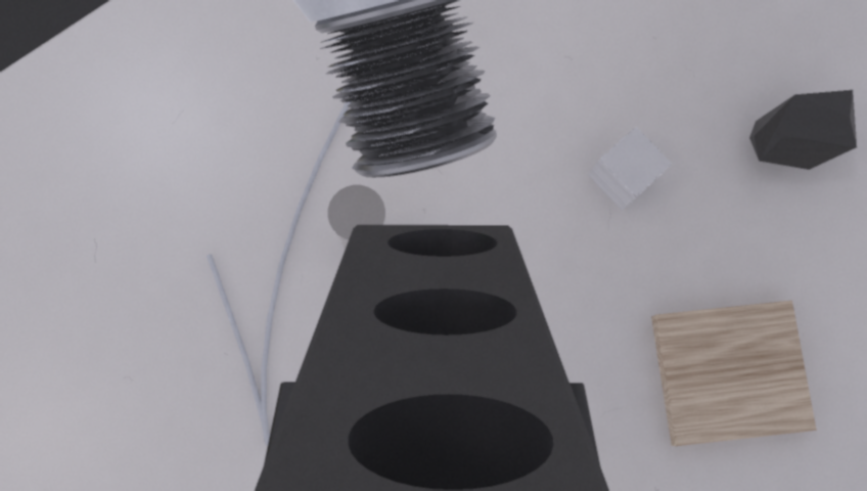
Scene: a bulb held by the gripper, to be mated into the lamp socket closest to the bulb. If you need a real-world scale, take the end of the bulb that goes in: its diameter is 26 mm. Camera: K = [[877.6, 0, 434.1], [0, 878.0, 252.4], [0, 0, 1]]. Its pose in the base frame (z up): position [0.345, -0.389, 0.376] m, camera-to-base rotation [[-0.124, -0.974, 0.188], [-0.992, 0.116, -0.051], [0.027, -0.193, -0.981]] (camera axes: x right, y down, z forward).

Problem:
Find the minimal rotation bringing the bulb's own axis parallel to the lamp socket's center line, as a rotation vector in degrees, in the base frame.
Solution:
[6, 1, -13]
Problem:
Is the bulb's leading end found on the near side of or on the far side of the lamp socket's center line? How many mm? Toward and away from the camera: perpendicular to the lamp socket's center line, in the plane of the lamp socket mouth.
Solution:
Near side, 9.2 mm
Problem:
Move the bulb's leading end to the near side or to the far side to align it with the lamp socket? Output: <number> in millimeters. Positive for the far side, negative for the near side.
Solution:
9.2
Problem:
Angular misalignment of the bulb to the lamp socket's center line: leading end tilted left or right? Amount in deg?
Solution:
Right, 14°
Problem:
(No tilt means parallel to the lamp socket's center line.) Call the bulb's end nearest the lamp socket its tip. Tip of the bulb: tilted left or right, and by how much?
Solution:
Right by 14°
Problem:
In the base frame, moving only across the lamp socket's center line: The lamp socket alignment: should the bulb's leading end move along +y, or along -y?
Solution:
-y
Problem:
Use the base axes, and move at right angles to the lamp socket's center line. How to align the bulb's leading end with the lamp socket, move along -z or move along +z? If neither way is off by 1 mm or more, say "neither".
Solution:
-z
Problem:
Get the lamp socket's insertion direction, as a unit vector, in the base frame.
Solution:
[-0.89, 0.10, -0.44]
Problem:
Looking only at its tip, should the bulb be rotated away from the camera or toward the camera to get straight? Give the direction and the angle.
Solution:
Toward the camera, 2°
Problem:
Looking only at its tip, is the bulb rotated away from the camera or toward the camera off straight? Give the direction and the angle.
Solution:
Away from the camera, 2°
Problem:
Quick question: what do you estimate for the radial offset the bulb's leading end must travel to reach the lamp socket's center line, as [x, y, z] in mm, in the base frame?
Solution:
[3.6, -4.2, -8.2]
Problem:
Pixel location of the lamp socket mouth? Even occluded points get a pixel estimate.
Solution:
(445, 310)
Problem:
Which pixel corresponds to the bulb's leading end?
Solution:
(426, 155)
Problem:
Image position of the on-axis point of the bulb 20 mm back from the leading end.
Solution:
(397, 39)
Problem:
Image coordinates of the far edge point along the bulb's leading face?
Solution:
(426, 143)
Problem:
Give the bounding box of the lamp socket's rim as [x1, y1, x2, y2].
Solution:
[373, 288, 516, 335]
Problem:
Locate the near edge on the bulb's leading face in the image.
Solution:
(426, 169)
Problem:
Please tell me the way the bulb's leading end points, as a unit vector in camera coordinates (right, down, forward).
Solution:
[0.24, 0.93, 0.29]
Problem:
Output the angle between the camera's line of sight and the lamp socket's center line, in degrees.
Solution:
71°
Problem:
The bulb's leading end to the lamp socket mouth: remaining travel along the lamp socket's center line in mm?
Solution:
30.9 mm
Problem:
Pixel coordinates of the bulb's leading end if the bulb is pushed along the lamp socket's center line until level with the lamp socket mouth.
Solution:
(426, 326)
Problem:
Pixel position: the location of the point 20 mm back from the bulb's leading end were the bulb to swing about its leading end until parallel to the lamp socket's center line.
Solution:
(426, 35)
